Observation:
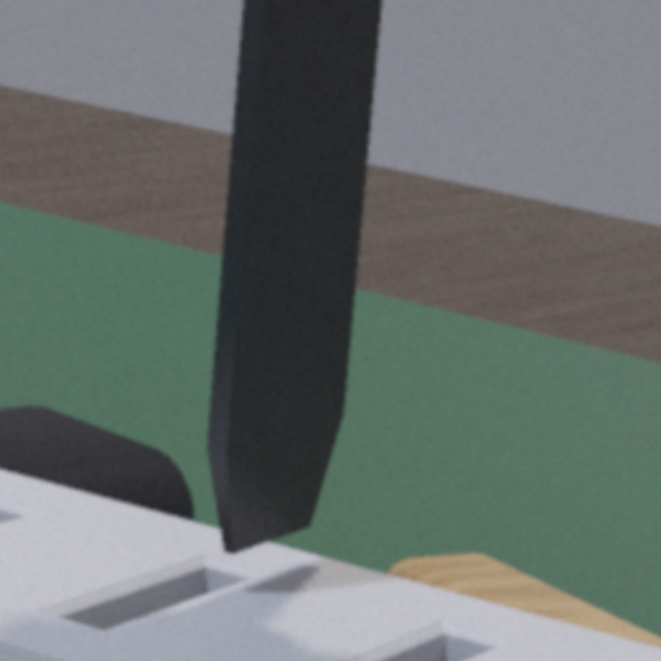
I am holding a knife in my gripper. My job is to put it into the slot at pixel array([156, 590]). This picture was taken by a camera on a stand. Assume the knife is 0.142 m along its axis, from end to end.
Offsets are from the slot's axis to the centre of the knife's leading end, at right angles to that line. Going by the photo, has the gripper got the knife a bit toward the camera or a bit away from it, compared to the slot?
A bit away from the camera, 6.0 mm.
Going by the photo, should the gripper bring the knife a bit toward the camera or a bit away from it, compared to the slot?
A bit toward the camera, 6.0 mm.
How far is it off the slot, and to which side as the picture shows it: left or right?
7.4 mm to the right
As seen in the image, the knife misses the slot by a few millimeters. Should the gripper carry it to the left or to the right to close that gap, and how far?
To the left, 7.4 mm
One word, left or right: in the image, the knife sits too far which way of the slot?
right
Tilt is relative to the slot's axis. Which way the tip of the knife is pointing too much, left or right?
It points too much to the right.
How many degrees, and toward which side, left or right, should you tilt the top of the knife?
1.5 degrees, right
